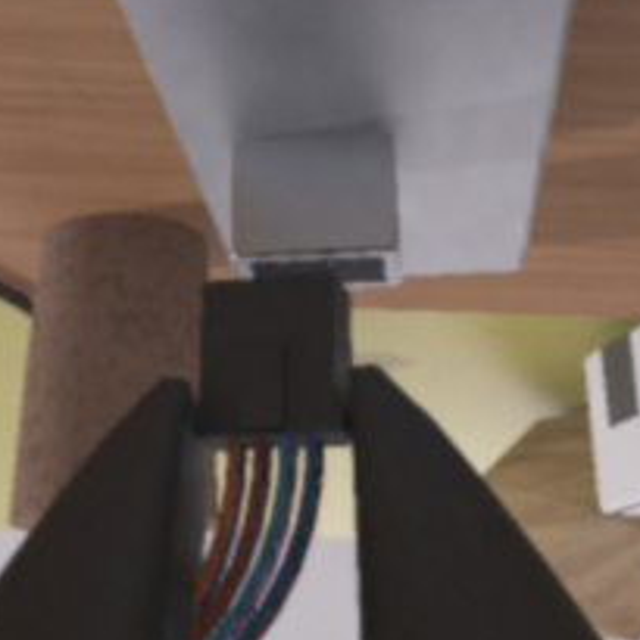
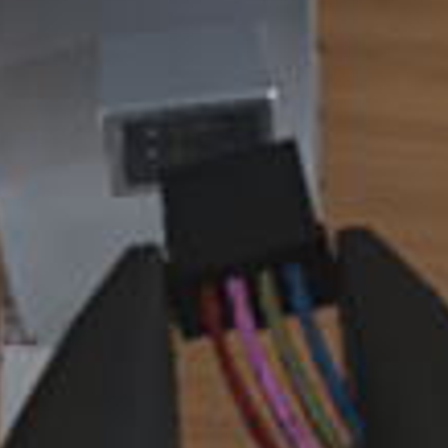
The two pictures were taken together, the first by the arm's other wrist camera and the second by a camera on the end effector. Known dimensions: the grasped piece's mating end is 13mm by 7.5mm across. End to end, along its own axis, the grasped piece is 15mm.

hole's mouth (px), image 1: (318, 272)
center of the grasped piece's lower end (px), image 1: (277, 286)
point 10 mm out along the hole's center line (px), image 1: (320, 369)
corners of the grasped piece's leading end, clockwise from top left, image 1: (201, 280), (333, 270), (351, 291), (225, 301)
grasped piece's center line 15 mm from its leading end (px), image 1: (276, 439)
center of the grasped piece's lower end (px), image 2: (236, 182)
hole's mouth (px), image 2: (191, 148)
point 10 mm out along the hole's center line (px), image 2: (197, 217)
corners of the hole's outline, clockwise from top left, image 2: (115, 122), (259, 107), (264, 172), (125, 187)
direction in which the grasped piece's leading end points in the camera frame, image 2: [-0.11, -0.71, 0.69]
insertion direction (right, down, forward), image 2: [-0.10, -0.74, 0.67]
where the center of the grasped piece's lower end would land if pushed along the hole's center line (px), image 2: (234, 167)
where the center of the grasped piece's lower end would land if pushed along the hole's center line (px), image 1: (277, 264)
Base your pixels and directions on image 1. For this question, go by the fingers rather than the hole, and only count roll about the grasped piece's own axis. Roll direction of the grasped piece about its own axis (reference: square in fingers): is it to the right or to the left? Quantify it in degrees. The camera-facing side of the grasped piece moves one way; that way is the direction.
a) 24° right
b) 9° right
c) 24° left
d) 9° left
d
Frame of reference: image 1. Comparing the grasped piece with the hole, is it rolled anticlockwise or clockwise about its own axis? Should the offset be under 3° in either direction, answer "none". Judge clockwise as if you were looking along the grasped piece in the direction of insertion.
anticlockwise
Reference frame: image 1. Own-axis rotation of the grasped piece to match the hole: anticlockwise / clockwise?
clockwise
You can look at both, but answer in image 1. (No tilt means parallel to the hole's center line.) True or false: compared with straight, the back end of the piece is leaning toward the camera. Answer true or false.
false
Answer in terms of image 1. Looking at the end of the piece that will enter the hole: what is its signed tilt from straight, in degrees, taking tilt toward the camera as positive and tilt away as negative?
2°
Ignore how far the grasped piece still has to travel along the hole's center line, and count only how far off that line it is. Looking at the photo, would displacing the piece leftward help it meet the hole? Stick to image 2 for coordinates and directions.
Yes
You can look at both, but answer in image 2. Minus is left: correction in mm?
-3.8 mm
